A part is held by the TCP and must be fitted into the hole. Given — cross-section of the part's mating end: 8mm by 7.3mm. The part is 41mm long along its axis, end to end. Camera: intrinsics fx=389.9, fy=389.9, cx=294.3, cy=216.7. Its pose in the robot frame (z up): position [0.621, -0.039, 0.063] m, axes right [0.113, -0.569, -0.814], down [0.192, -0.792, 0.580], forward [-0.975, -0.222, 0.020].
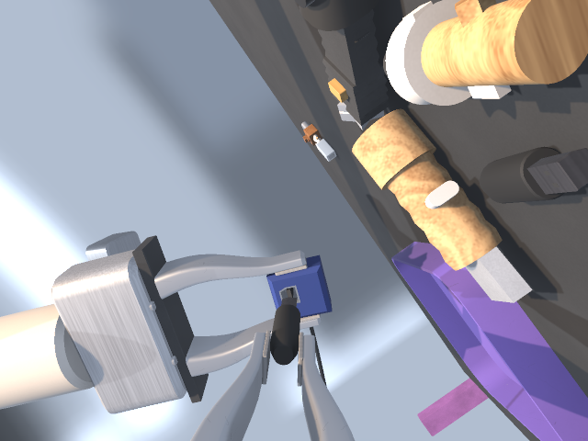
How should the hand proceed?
Twist the part 16.5° anticlockwise, as seen from its rear end. Shift the part 2.4 mm away from the viewer. Then guide it straight in.

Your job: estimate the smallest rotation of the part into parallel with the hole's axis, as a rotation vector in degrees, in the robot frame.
[0, 0, -1]

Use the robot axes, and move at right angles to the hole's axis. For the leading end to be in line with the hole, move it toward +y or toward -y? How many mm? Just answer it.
-y, 1.6 mm

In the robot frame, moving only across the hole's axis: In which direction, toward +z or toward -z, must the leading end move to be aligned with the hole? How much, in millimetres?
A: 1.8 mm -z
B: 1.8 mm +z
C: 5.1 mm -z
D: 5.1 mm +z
B
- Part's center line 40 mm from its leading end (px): (283, 353)
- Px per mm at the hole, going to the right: 1.9
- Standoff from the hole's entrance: 13.0 mm
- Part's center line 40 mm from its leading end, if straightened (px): (284, 354)
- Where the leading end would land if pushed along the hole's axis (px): (290, 291)
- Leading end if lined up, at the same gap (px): (288, 308)
